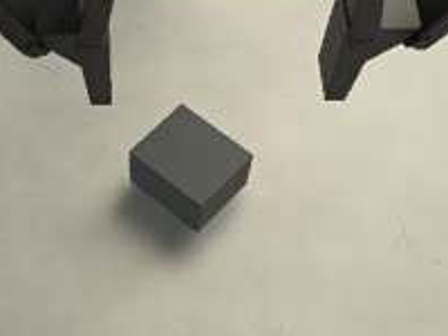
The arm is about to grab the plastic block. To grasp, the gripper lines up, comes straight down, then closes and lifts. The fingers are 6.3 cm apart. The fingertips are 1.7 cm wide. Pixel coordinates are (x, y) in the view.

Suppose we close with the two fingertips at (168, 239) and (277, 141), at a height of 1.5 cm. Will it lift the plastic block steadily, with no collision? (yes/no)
yes
